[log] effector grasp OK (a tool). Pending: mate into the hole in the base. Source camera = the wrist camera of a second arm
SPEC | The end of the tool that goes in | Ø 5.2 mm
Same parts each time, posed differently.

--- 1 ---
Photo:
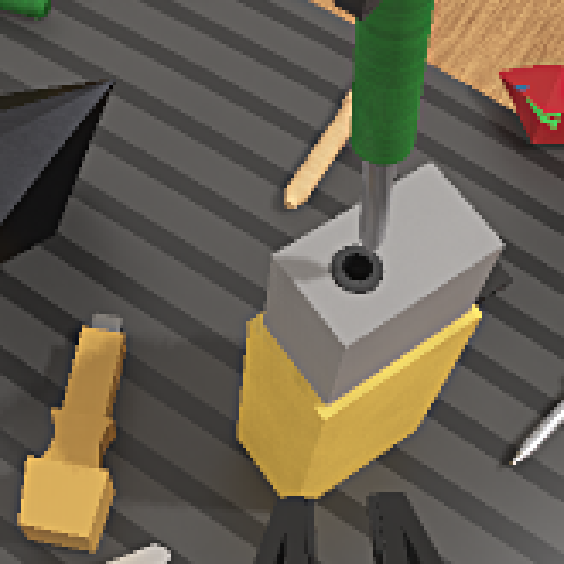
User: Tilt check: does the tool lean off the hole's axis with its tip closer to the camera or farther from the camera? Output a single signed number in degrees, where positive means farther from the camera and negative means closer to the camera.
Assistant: 3

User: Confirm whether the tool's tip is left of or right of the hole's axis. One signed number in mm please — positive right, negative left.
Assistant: 1.6

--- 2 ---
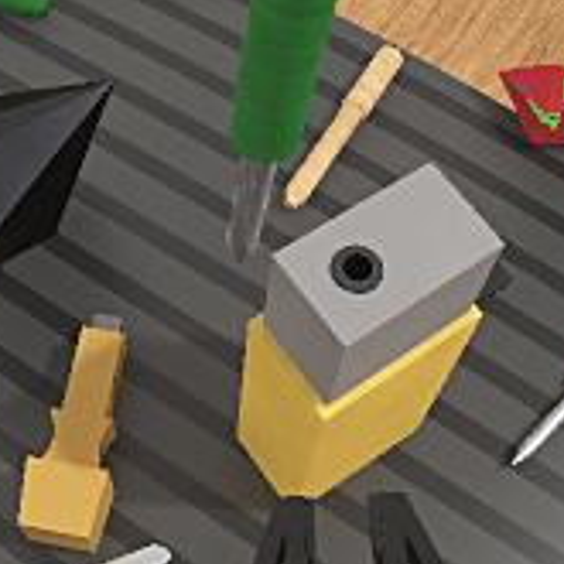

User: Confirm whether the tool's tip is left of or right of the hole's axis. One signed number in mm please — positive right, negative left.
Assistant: -22.0

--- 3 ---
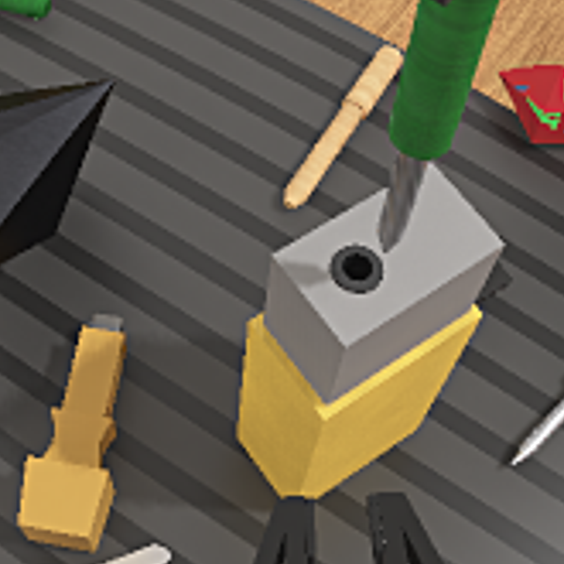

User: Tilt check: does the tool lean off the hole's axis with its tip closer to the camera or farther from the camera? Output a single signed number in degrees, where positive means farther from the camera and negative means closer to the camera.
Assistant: 1

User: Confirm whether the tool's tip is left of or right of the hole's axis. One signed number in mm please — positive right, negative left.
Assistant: 4.1

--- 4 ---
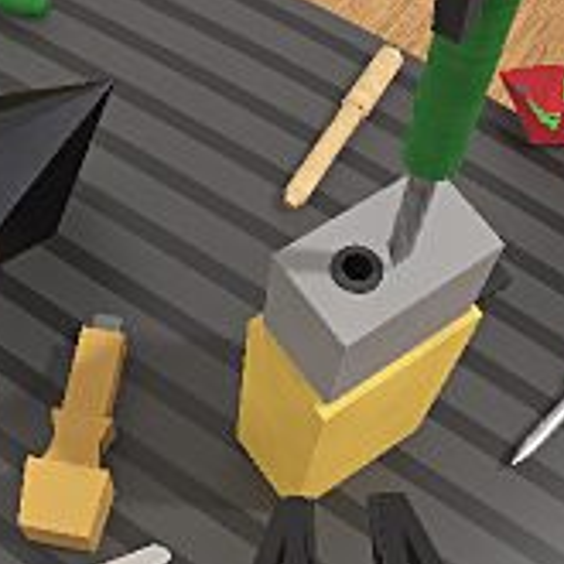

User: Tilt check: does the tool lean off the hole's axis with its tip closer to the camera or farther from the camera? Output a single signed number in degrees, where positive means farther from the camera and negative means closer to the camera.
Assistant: 1

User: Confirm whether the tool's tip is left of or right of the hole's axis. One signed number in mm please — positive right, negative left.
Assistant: 6.8

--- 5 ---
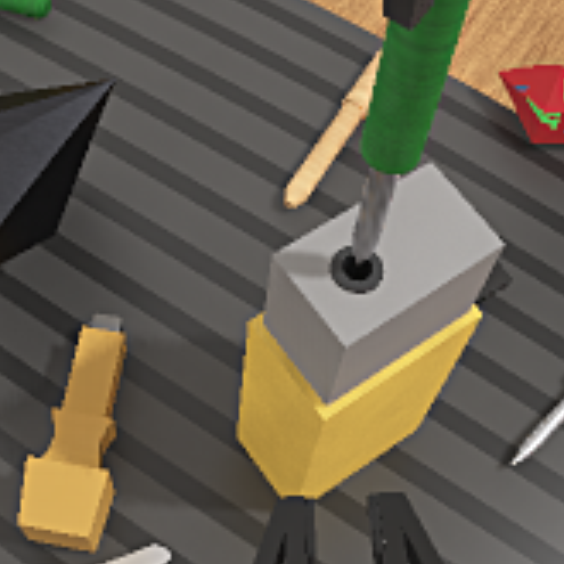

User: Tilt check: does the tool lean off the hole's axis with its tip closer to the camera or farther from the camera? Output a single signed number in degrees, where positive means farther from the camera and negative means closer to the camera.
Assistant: 0

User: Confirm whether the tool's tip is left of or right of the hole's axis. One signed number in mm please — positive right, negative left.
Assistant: 0.0

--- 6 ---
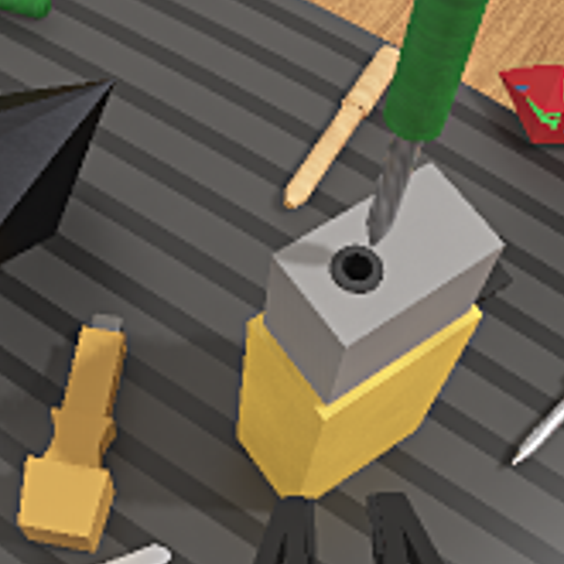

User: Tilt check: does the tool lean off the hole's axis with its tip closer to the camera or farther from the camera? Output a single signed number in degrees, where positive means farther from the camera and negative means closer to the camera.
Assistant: -3

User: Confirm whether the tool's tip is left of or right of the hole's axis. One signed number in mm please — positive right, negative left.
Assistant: 1.6

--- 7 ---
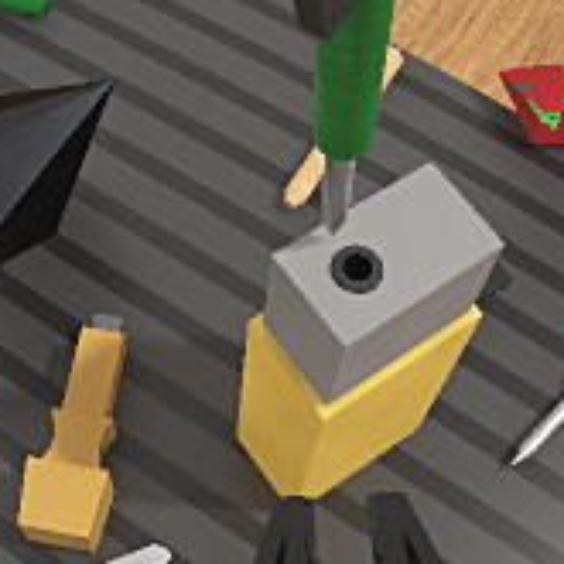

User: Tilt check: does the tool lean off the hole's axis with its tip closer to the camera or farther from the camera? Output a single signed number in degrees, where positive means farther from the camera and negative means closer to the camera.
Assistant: 6

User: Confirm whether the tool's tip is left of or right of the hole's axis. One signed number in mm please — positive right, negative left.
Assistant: -6.5

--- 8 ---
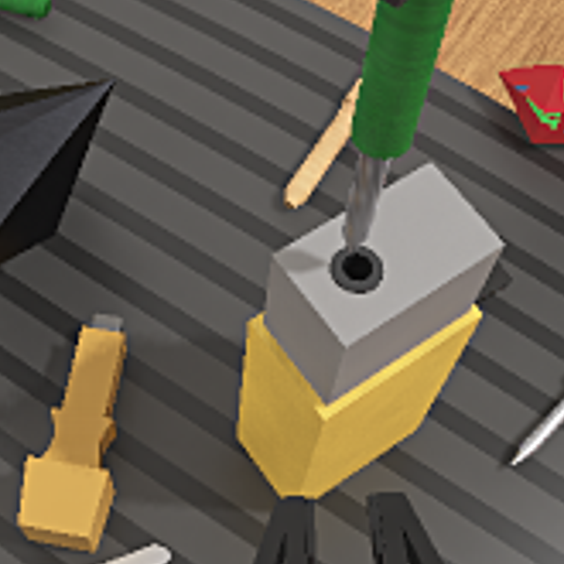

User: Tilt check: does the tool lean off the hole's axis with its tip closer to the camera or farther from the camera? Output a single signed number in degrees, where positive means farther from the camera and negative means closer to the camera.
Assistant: 0

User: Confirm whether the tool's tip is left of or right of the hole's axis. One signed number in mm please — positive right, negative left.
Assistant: -2.2
